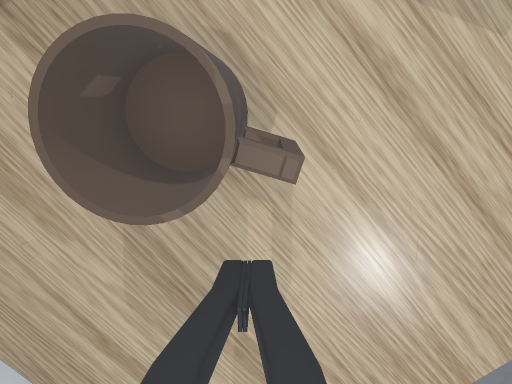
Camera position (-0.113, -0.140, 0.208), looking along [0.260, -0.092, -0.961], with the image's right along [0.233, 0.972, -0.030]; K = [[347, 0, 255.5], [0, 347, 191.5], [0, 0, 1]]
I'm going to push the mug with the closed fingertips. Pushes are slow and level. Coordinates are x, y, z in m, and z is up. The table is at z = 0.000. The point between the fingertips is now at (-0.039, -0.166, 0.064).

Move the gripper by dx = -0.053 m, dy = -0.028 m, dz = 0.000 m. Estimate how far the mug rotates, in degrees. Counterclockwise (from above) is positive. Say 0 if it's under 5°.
-24

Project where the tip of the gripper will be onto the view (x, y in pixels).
(155, 173)

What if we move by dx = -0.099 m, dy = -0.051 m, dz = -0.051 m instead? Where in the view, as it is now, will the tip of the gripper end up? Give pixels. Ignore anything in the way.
(118, 81)

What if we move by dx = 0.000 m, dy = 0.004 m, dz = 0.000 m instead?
(255, 268)
